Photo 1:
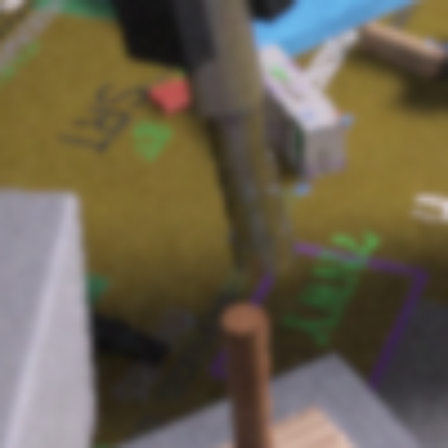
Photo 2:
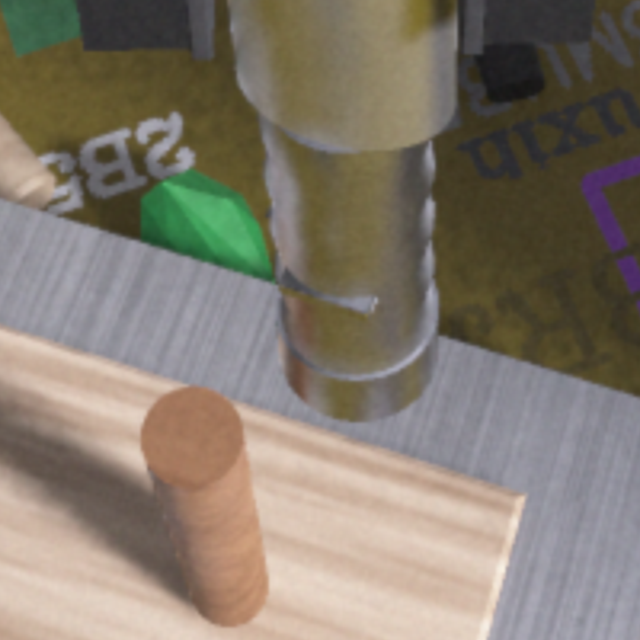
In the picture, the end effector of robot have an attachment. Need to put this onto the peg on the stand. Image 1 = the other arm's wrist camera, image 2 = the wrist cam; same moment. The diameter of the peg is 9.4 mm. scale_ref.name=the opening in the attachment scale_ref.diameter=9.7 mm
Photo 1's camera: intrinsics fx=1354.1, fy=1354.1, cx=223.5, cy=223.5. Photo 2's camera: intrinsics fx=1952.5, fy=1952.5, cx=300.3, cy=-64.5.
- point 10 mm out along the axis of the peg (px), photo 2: (183, 403)

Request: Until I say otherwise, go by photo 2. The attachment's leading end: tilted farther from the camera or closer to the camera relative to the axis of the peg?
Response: closer

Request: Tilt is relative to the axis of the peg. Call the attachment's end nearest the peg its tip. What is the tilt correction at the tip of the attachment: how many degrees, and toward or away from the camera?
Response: 10° away from the camera

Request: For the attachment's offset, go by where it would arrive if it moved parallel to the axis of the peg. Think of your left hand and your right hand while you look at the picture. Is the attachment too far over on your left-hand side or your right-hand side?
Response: It's too far over on the right-hand side.

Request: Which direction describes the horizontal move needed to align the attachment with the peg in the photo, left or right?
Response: Left
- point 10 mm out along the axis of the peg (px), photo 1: (241, 284)
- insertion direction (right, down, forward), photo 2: [0.02, 0.51, 0.86]
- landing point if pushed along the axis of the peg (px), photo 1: (266, 271)
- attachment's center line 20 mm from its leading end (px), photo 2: (352, 233)
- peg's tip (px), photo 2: (191, 436)
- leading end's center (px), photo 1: (266, 259)
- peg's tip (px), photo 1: (244, 318)
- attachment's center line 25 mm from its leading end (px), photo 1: (244, 165)
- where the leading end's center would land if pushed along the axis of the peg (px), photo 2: (358, 363)

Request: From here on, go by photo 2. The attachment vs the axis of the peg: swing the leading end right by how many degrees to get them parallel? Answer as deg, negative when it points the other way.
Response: 0

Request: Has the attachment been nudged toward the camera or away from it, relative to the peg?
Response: Away from it
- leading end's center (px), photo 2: (358, 350)
